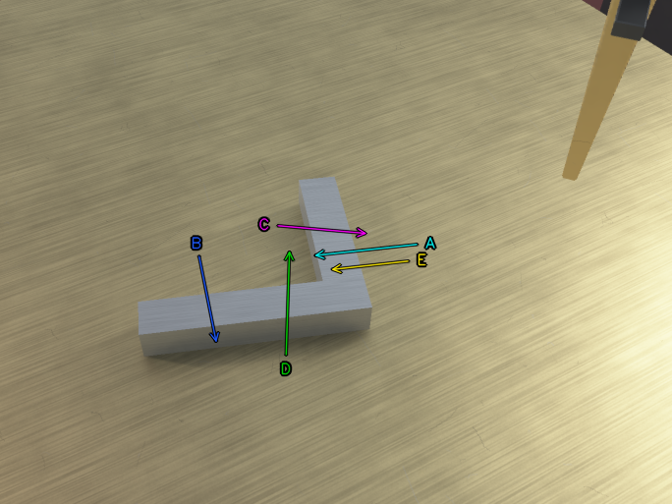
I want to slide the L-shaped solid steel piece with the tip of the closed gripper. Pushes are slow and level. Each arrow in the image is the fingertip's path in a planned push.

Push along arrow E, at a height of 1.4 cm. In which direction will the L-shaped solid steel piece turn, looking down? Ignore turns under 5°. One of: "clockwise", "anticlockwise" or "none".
none
